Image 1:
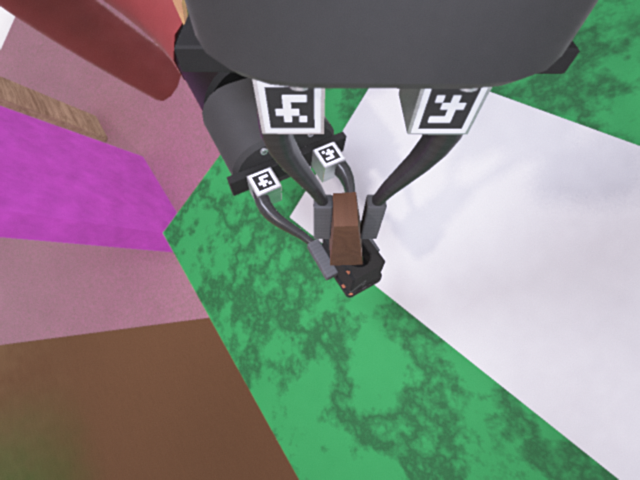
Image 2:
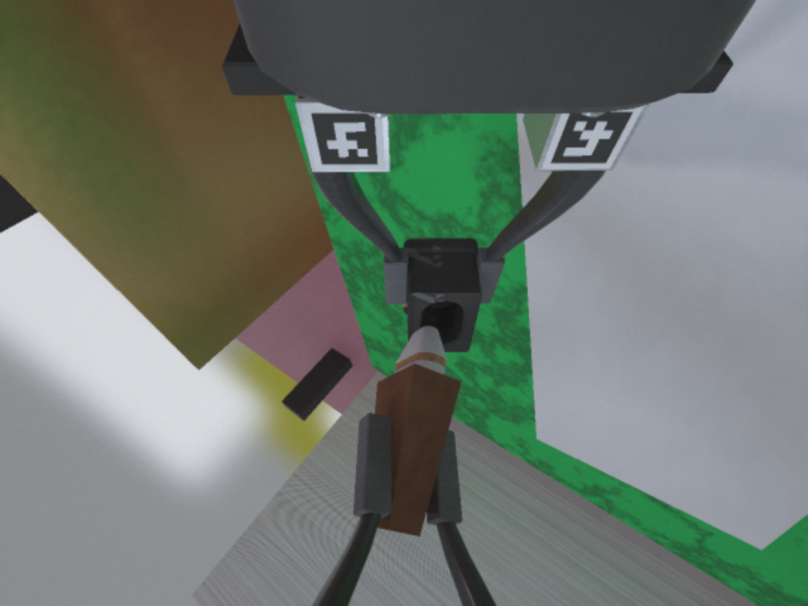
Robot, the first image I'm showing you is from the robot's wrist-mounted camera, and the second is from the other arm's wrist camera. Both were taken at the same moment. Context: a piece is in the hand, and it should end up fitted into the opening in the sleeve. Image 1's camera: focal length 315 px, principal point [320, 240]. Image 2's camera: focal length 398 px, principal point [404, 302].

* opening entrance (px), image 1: [353, 248]
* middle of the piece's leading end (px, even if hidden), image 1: [345, 250]
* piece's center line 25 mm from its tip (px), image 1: [345, 236]
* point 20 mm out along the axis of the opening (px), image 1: [357, 229]
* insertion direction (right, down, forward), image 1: [-0.01, 0.51, 0.86]
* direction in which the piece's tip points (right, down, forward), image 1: [0.08, 0.30, 0.95]
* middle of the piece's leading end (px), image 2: [425, 333]
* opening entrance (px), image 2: [441, 325]
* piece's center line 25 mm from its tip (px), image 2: [413, 405]
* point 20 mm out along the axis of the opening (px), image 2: [446, 377]
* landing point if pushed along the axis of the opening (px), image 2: [424, 326]
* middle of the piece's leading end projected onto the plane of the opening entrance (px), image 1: [345, 252]
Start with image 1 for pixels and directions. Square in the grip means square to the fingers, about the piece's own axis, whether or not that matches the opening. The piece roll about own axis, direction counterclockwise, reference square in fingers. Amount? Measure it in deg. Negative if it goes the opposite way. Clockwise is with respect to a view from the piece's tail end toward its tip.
1
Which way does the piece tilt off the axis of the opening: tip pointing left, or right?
right
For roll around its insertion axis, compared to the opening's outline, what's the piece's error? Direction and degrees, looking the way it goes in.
Clockwise 30°
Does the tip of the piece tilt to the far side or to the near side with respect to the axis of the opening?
far side
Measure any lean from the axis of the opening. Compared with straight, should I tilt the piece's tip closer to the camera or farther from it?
Closer to the camera.
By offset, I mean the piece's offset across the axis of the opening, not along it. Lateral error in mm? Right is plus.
-4.2 mm
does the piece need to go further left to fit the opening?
no
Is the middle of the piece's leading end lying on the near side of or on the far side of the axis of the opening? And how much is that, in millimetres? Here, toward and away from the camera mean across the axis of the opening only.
4.0 mm to the near side
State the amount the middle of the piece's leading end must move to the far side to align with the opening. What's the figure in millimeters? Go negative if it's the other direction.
4.0
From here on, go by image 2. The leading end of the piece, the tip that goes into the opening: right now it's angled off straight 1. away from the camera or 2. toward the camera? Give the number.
2
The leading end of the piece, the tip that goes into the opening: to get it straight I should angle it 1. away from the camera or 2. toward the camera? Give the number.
1
